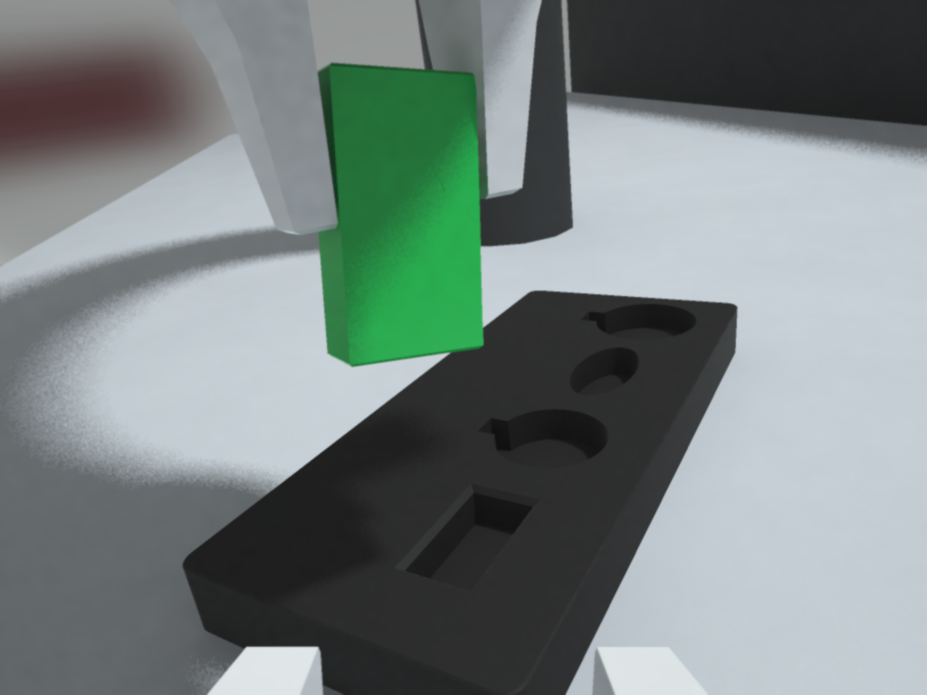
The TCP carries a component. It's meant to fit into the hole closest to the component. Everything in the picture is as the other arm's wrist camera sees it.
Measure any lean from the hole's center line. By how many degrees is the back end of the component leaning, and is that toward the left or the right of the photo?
5.6°, toward the right.
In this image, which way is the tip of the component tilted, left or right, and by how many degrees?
Left, 5.6 degrees
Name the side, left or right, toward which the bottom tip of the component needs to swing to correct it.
right
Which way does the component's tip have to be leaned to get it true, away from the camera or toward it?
Away
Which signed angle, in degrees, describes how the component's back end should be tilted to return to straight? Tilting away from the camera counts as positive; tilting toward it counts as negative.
-10.9°
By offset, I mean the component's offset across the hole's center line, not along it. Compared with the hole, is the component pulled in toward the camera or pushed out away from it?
Pulled in
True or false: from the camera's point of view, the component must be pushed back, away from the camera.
True
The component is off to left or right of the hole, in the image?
Left
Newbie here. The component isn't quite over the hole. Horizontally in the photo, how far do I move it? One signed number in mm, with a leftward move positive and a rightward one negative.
-6.7 mm
